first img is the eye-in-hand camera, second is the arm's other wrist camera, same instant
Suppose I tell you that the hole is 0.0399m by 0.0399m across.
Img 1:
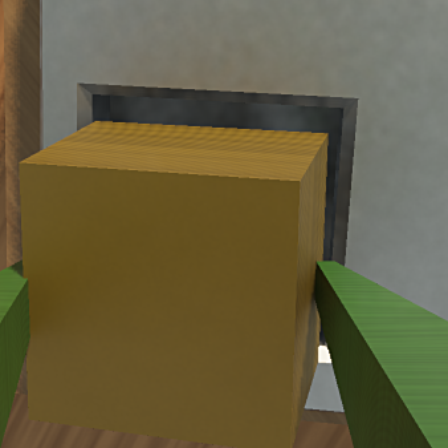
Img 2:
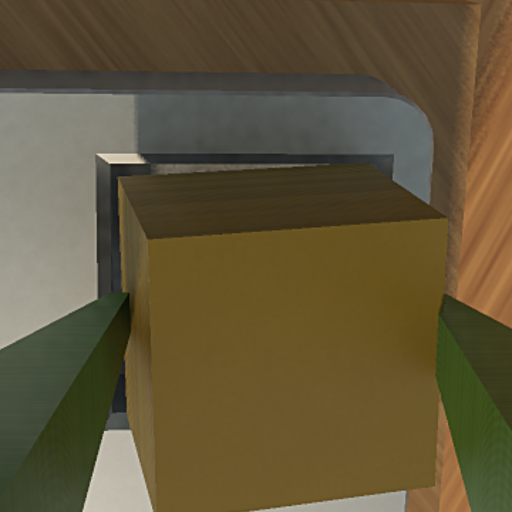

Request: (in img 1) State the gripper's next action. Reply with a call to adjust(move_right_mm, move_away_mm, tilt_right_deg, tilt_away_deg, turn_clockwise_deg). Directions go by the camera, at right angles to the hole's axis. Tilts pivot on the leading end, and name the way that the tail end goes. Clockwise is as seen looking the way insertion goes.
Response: adjust(-0.5, -1.7, 7, -2, 2)
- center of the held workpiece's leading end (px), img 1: [207, 241]
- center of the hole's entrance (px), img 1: [209, 225]
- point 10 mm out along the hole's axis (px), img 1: [202, 244]
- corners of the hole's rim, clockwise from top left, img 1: [89, 96], [344, 110], [325, 351], [87, 330]
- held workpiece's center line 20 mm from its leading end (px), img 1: [175, 282]
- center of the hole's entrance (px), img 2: [243, 295]
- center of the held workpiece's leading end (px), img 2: [246, 289]
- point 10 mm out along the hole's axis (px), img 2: [251, 319]
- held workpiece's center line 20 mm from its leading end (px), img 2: [280, 340]
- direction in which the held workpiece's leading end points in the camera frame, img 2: [-0.25, -0.27, 0.93]
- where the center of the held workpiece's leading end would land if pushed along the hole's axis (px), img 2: [244, 284]
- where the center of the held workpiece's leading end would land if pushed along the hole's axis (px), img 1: [208, 236]

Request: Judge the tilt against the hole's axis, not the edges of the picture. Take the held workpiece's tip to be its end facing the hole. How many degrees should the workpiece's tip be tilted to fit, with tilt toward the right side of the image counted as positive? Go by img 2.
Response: 7°

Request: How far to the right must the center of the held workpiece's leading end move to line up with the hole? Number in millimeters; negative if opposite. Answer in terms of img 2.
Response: -0.6
